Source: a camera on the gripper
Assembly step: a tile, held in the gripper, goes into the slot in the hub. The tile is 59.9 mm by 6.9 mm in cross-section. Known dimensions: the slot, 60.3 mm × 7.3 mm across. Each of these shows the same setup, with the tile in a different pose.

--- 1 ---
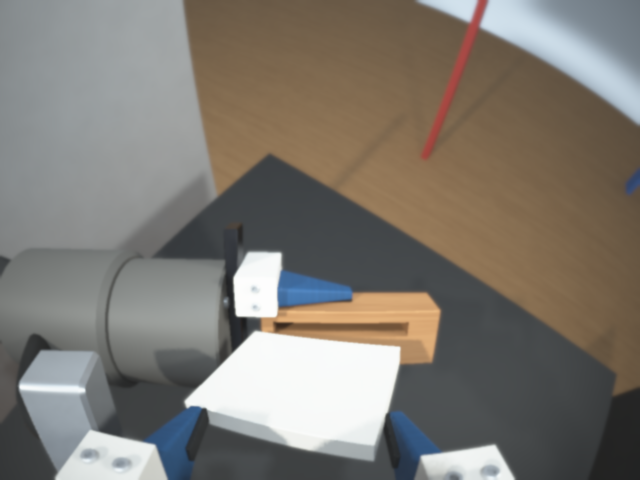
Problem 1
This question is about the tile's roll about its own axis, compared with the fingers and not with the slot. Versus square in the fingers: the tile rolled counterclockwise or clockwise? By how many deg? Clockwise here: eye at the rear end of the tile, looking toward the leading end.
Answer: 5 deg counterclockwise
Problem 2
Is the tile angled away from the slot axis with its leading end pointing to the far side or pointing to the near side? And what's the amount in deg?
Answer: 1 deg to the near side
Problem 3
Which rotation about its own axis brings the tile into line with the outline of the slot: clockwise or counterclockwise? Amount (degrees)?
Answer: 5 deg clockwise
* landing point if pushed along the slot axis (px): [323, 328]
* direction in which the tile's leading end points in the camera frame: [0.32, -0.25, 0.91]

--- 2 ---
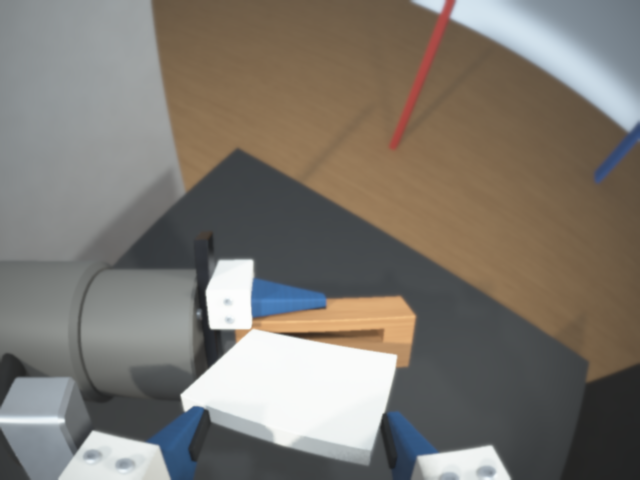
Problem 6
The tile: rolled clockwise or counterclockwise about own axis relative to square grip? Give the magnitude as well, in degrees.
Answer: 0 deg
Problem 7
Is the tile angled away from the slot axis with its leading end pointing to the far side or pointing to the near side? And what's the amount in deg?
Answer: 5 deg to the far side
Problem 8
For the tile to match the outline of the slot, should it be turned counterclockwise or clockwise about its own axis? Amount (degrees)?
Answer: 0 deg
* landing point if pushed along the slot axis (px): [317, 332]
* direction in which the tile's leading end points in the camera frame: [0.31, -0.22, 0.92]

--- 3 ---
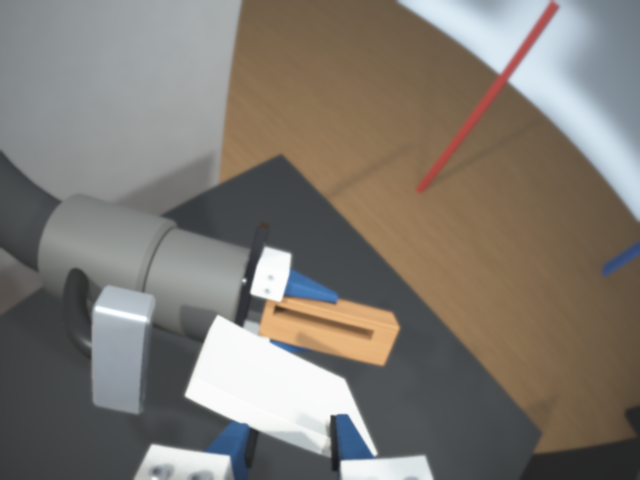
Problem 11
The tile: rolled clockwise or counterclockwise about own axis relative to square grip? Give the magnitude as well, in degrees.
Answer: 31 deg clockwise
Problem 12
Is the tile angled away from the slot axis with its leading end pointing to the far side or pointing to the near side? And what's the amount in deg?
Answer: 5 deg to the far side
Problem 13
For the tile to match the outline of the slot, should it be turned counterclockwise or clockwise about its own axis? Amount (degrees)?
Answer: 16 deg counterclockwise
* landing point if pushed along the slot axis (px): [289, 300]
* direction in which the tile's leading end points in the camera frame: [-0.15, -0.13, 0.98]

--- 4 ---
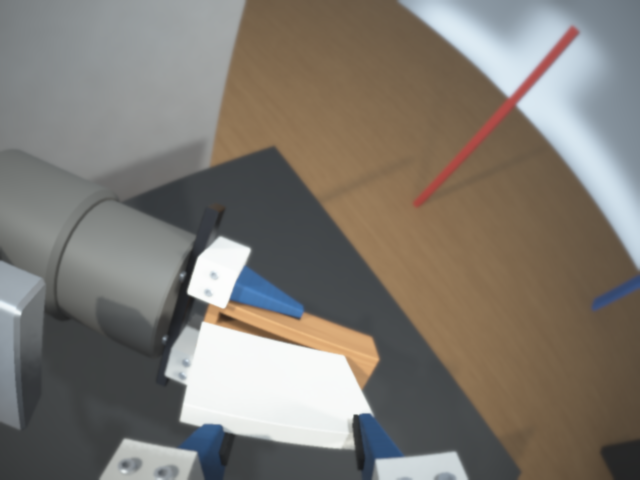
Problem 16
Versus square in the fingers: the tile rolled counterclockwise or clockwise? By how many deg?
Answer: 19 deg clockwise
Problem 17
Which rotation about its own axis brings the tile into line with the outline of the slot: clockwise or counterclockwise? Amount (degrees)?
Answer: 3 deg clockwise
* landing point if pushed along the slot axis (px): [276, 333]
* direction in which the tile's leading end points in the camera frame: [-0.19, -0.23, 0.95]

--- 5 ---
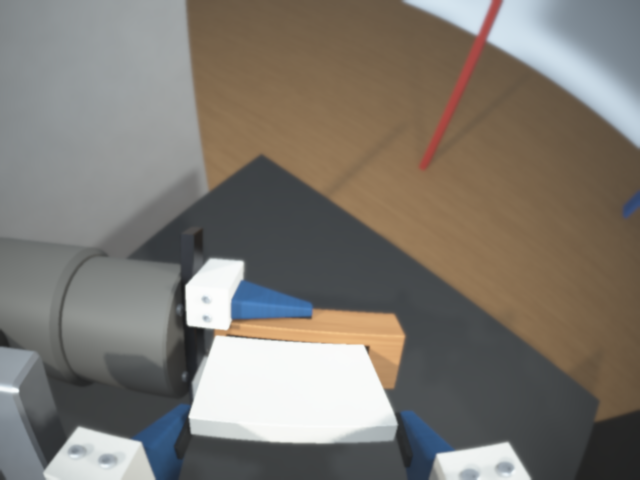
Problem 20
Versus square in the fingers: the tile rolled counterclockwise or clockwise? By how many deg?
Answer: 5 deg clockwise
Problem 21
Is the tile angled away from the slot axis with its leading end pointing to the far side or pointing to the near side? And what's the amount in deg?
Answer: 1 deg to the far side
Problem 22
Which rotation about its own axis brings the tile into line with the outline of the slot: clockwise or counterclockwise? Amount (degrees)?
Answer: 1 deg counterclockwise
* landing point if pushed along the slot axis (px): [290, 344]
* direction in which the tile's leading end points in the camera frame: [-0.10, -0.22, 0.97]

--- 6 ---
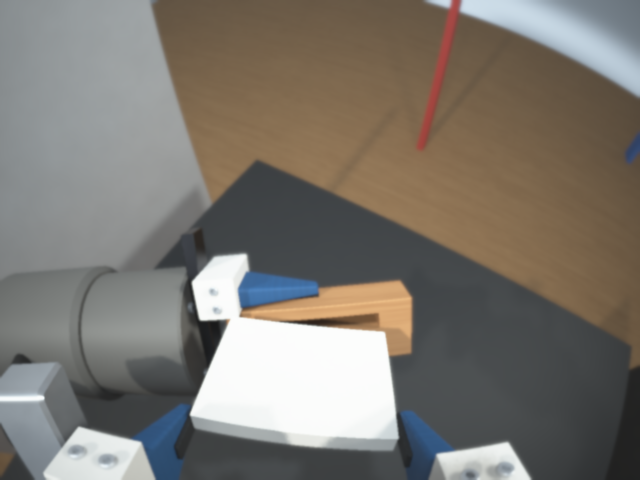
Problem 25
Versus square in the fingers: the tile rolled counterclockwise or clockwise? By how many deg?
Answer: 3 deg clockwise
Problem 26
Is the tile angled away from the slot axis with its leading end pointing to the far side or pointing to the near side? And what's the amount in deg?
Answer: 12 deg to the near side
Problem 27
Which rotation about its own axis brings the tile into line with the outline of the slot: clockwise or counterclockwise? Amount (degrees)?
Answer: 10 deg counterclockwise
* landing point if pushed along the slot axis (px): [307, 319]
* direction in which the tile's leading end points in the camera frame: [0.06, -0.41, 0.91]
